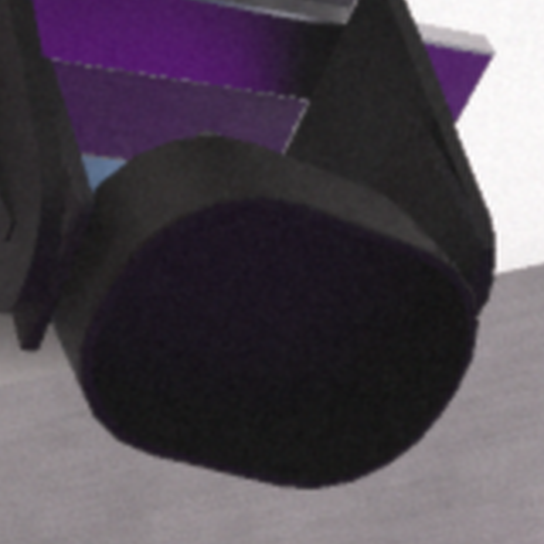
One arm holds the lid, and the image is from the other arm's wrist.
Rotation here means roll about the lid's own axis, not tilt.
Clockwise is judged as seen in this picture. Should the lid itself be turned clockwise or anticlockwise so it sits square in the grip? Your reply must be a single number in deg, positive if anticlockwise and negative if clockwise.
+13
